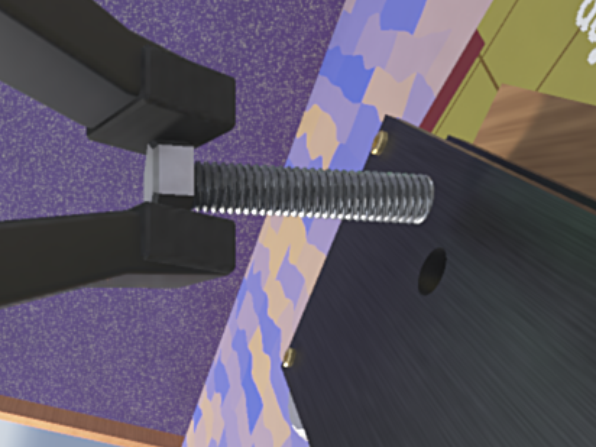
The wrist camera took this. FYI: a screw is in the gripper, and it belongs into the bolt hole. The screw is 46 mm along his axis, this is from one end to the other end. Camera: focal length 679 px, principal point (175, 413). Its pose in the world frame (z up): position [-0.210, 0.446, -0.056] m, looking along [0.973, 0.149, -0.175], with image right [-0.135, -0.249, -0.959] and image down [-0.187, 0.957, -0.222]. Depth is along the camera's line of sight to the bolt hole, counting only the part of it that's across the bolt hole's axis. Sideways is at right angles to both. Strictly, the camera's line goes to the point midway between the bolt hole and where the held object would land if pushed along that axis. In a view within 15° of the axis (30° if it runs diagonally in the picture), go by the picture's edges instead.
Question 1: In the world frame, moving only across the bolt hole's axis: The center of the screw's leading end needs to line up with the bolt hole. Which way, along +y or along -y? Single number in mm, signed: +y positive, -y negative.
11.2
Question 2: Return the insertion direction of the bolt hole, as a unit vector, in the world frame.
[0.00, 0.00, -1.00]
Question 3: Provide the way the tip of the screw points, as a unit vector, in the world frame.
[0.03, -0.22, -0.97]
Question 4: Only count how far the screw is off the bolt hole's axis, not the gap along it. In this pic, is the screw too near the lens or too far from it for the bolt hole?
Too far
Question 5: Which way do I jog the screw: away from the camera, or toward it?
toward
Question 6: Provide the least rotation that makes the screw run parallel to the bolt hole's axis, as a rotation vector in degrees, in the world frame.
[13, 2, 0]
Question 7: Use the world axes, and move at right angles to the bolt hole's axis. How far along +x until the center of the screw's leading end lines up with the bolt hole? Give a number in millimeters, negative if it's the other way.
-2.3
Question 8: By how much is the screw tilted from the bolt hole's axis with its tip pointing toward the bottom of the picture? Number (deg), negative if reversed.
-12
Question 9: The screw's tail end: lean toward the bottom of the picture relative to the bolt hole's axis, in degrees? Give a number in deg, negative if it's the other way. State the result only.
12
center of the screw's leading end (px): (422, 199)
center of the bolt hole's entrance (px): (431, 271)
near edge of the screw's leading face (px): (433, 201)
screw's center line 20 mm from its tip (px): (308, 192)
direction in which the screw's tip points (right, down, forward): [0.99, 0.00, 0.17]
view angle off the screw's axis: 62°
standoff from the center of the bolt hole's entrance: 4.3 mm
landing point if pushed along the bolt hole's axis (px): (445, 206)
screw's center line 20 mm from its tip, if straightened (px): (312, 165)
